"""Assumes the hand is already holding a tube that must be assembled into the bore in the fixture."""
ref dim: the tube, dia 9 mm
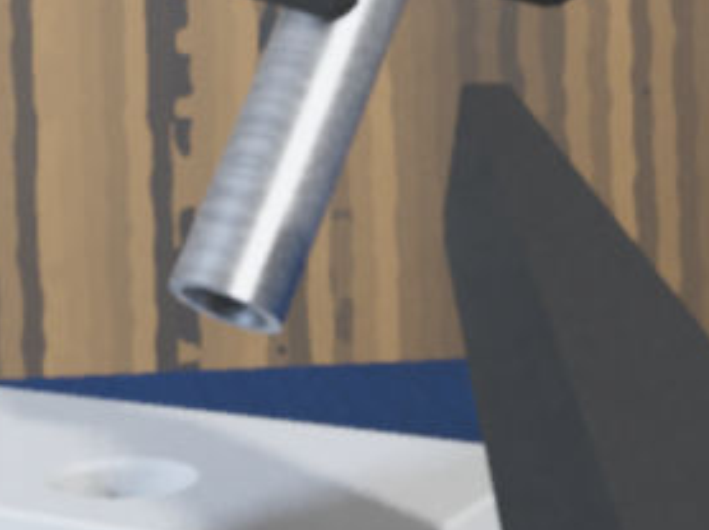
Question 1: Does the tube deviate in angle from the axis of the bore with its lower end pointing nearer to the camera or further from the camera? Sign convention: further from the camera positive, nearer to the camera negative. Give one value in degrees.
-24

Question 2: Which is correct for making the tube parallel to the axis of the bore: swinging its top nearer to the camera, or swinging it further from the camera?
nearer

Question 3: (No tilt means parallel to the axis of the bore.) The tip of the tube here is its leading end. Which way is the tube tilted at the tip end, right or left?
Left

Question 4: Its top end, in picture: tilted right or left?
right

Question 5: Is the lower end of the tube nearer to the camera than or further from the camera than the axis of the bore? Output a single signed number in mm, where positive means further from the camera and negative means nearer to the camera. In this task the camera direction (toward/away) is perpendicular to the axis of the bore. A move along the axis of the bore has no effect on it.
-0.6
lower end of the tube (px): (224, 307)
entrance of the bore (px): (120, 477)
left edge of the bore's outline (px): (51, 478)
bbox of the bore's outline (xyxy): [51, 459, 189, 496]
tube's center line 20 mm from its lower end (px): (316, 75)
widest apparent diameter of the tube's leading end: 121 px
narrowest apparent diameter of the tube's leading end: 29 px
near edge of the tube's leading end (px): (236, 295)
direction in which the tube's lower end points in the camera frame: [-0.38, 0.85, -0.36]
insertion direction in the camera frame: [0.03, 1.00, 0.01]
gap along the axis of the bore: 12.7 mm
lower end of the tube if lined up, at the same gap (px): (115, 308)
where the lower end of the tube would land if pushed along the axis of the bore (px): (230, 476)
